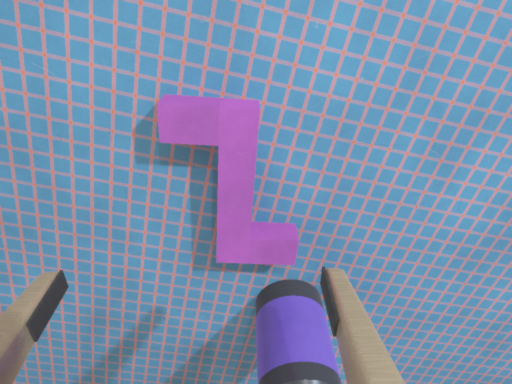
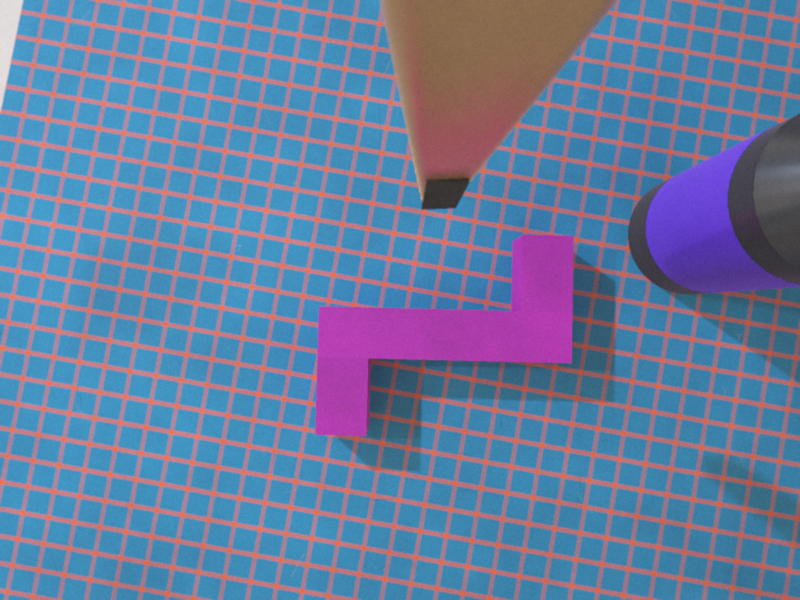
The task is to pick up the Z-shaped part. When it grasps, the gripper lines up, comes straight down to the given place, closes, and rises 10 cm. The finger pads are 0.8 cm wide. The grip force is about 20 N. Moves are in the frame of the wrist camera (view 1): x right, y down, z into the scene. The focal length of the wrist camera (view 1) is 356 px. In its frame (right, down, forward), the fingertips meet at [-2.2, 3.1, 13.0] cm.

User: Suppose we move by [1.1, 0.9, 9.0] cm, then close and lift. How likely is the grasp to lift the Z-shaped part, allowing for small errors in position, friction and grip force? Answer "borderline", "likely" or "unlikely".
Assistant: borderline

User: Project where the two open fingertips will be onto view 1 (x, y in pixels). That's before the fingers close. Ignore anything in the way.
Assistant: [161, 258] and [311, 256]

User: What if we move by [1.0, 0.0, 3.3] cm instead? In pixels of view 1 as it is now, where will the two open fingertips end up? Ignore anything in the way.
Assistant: [127, 260] and [329, 258]

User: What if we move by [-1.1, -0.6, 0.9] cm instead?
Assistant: [49, 258] and [287, 255]

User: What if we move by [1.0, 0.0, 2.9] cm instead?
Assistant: [124, 262] and [331, 259]

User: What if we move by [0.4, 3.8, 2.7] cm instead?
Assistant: [109, 350] and [319, 346]

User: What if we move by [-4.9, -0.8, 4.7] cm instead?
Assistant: [18, 238] and [206, 236]

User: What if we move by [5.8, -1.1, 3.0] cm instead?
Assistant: [232, 238] and [436, 235]

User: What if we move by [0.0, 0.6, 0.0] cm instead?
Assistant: [66, 295] and [320, 291]
